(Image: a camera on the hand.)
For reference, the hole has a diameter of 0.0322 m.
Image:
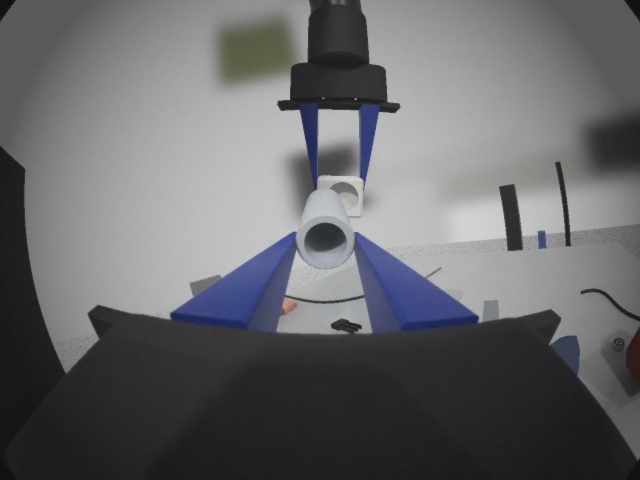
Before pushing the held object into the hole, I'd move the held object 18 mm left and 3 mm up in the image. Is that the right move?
No. That move goes the wrong way. Shift the held object 18 mm right and 3 mm up in the image. Then slide it straight in.
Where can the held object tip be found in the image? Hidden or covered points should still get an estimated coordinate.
(324, 205)
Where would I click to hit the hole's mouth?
(342, 198)
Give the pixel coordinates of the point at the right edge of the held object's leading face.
(342, 206)
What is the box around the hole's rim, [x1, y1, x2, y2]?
[326, 182, 358, 214]
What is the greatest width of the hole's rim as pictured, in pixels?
33 px
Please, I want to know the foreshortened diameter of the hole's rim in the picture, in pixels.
32 px
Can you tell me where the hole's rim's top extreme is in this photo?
(342, 182)
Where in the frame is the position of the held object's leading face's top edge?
(324, 188)
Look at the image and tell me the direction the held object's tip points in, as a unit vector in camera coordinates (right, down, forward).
[0.01, -0.35, 0.94]
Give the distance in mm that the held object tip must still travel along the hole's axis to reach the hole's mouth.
Unclear from nearly end-on: about 19 to 44 mm. A look from the side would help.
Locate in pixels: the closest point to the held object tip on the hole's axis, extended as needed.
(344, 202)
